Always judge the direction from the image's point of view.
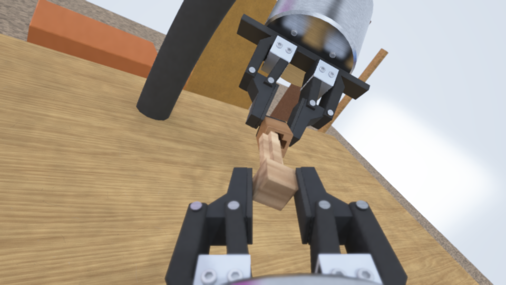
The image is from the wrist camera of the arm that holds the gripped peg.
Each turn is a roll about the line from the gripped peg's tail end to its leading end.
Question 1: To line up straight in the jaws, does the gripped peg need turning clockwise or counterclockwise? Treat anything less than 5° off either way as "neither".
counterclockwise
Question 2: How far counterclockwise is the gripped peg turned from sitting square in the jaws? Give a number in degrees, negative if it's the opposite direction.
-28
